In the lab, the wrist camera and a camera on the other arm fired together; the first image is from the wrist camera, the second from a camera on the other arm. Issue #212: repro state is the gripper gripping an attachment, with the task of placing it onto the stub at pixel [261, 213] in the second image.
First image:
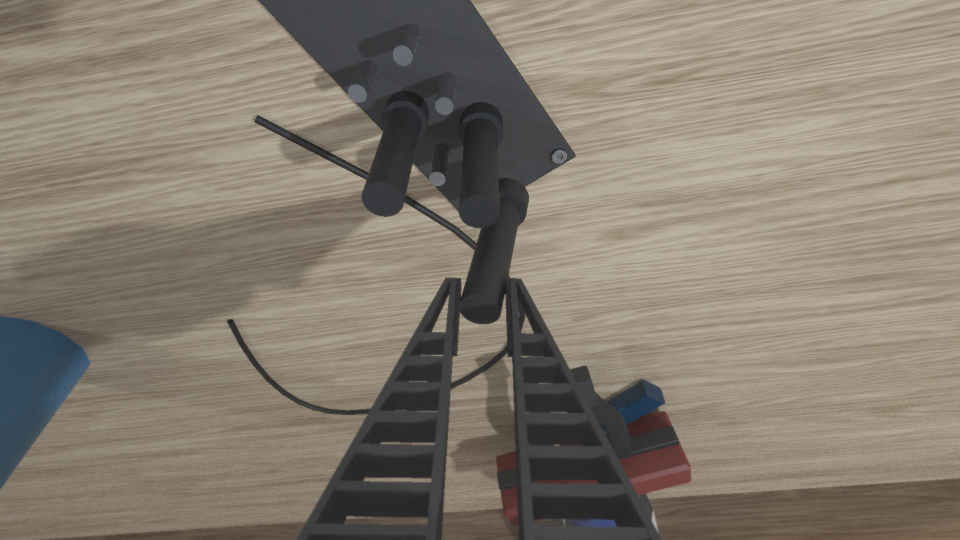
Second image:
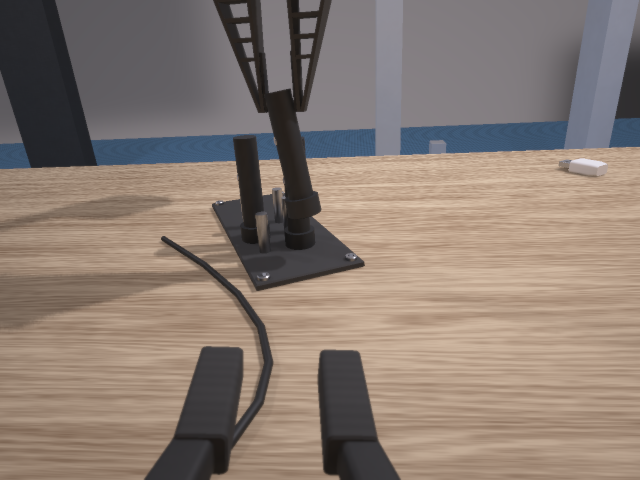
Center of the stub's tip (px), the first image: (437, 179)
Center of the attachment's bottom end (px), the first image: (506, 196)
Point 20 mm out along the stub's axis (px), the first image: (432, 208)
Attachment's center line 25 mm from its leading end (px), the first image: (497, 235)
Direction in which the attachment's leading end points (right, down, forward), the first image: [0.17, -0.66, 0.73]
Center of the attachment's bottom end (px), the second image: (305, 213)
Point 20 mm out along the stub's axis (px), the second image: (257, 178)
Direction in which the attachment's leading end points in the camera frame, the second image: [0.20, 0.92, 0.33]
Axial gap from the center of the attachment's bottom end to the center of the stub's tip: 3.4 mm
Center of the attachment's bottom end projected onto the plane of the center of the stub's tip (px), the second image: (305, 219)
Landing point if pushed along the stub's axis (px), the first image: (506, 192)
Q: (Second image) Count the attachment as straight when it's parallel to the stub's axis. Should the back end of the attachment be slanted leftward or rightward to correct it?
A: It should be slanted rightward.
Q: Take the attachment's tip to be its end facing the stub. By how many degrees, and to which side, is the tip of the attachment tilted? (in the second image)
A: 8° to the right
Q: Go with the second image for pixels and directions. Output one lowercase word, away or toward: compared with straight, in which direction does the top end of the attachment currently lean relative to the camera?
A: away
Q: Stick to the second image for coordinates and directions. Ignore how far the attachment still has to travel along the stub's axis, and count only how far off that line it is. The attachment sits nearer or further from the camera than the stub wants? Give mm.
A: Nearer, 15.8 mm.
